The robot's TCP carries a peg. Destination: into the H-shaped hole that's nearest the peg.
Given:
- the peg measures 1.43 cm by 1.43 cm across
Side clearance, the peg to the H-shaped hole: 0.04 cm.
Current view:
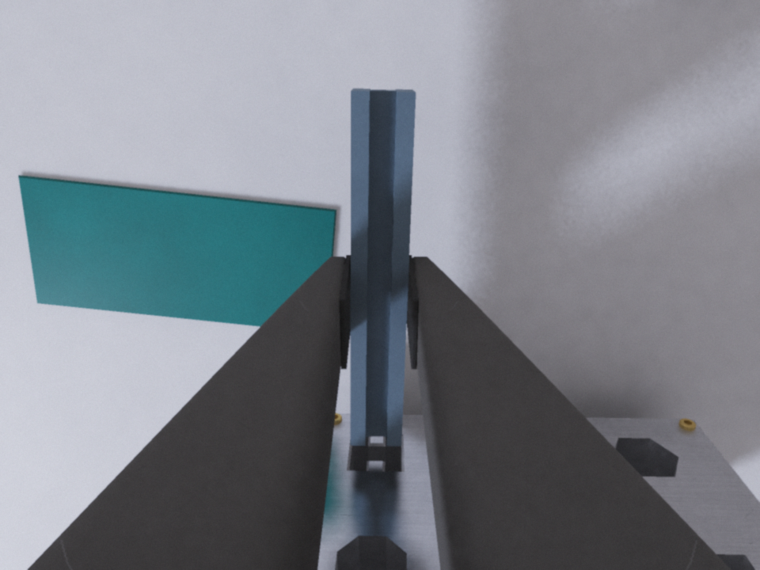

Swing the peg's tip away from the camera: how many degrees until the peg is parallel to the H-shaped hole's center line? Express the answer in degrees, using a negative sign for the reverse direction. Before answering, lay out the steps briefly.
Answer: Tip at [376, 430]
50 mm back along its center line: [379, 269]
If it were straight, that would be at [375, 271]
The difference has a component of 1.9 px away from the camera
At about 1.43 px/mm, that's 1.9 / 1.43 = 1.3 mm
Its rear end leans asin(1.3 / 50) = 1° that way, so its tip points toward the camera
Final answer: 1
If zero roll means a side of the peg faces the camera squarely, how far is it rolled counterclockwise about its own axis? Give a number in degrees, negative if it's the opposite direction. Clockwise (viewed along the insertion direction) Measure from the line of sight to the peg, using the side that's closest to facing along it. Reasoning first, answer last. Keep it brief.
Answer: Across its tip, its midline runs from [351, 429] to [400, 430]
Square to the camera, that would run from [351, 429] to [400, 430]
So it's rolled about 0°
Final answer: 0
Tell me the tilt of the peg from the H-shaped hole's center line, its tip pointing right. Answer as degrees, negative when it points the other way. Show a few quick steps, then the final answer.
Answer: Tip at [376, 430]
50 mm back along its center line: [379, 269]
If it were straight, that would be at [375, 271]
The difference has a component of 3.8 px right
At about 3.86 px/mm, that's 3.8 / 3.86 = 1.0 mm
Its rear end leans asin(1.0 / 50) = 1° that way, so its tip points left
Final answer: -1
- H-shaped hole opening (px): [376, 451]
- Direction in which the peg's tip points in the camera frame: [-0.02, 0.93, 0.36]
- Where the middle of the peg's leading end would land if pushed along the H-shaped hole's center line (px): [376, 452]
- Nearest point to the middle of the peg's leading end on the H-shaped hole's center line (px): [376, 429]
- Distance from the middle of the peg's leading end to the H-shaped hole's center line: 0.2 mm
